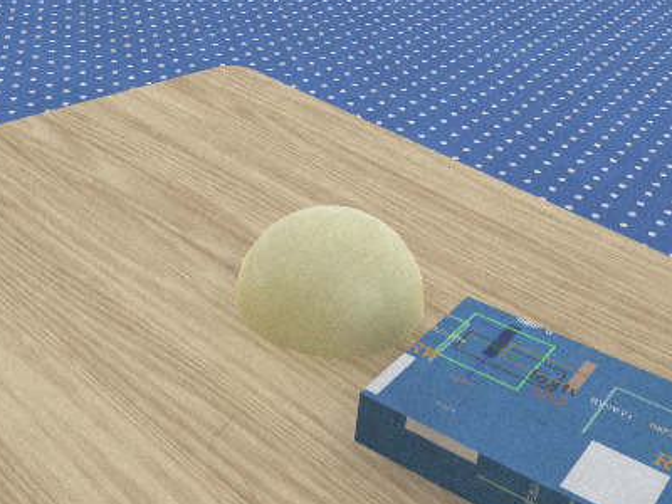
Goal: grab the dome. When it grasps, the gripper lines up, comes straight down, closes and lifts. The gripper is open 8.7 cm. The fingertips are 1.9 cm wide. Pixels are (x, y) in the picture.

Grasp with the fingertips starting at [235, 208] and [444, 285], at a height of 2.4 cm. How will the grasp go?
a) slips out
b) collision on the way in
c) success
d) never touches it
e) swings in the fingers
a
